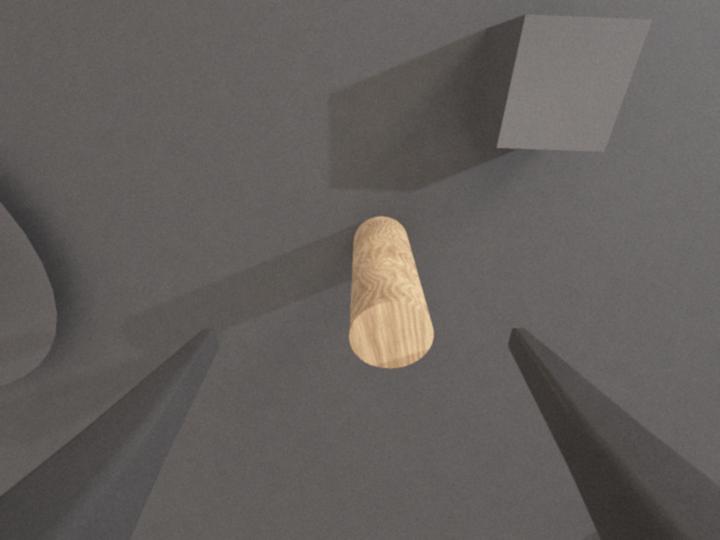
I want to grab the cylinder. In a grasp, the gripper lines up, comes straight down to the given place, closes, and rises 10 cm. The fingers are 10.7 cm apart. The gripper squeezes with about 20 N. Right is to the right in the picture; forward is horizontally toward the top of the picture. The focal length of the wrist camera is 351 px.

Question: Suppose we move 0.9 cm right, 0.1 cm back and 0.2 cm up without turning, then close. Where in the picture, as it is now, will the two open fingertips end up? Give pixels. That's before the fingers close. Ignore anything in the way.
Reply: [241, 343] and [537, 342]

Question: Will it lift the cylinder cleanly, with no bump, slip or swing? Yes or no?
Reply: No
